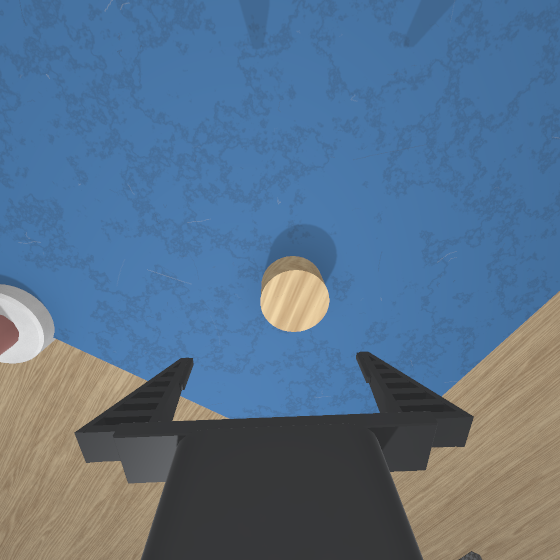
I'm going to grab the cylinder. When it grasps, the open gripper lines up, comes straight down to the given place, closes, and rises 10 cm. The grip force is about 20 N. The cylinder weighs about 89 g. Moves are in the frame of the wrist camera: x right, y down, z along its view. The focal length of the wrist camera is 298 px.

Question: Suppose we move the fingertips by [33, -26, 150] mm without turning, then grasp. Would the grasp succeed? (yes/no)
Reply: no

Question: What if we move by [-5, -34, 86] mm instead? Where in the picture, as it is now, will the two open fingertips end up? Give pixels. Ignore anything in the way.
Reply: [218, 289] and [322, 285]

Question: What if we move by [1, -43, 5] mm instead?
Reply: [198, 276] and [355, 272]
